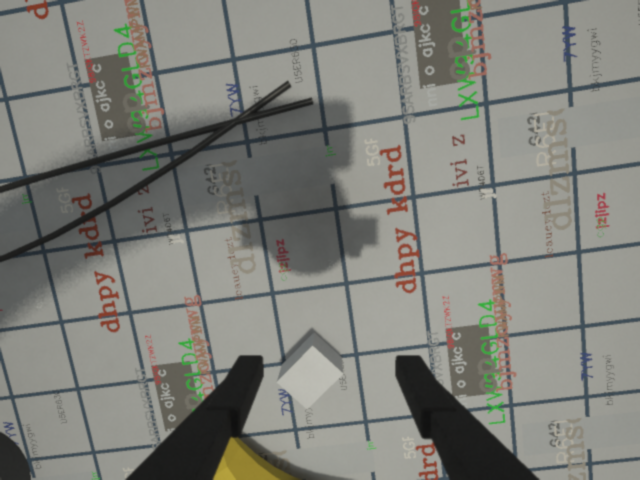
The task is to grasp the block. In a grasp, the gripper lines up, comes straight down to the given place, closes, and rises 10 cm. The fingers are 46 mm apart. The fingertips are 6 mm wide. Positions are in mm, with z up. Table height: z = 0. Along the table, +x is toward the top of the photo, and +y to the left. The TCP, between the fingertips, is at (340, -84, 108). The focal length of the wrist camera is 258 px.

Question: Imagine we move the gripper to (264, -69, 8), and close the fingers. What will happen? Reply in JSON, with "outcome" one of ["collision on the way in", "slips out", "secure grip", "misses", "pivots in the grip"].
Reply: {"outcome": "slips out"}

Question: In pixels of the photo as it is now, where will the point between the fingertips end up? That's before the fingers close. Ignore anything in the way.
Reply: (308, 383)
